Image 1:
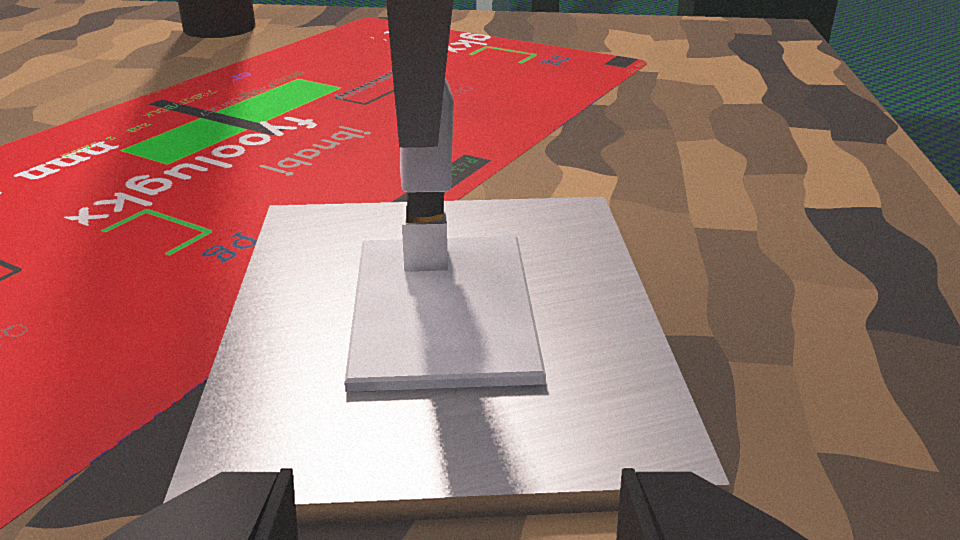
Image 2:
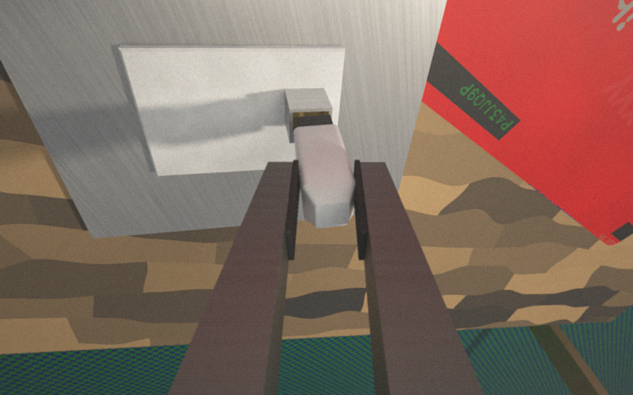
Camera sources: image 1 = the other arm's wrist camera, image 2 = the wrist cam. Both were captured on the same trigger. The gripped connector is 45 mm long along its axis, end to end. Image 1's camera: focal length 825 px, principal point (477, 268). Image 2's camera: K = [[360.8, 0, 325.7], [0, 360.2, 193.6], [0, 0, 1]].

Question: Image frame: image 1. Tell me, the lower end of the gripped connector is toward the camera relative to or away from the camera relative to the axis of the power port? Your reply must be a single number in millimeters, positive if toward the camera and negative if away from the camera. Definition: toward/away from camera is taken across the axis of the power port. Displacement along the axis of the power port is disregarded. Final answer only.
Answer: -0.6
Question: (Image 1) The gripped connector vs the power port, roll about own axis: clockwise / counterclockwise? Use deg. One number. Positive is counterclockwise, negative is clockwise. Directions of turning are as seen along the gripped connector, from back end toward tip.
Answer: +4
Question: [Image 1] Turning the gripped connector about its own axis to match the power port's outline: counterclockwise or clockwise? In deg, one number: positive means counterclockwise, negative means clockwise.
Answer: -4
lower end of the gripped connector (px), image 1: (424, 207)
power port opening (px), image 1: (424, 213)
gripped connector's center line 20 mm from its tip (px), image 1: (425, 152)
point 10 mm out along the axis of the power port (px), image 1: (423, 185)
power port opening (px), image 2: (310, 126)
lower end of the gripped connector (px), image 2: (312, 128)
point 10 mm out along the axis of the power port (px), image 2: (314, 140)
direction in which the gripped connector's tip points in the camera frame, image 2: [-0.15, -0.68, 0.72]
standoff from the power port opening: 1.7 mm
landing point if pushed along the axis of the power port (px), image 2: (312, 126)
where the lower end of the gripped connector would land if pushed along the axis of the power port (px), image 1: (425, 212)
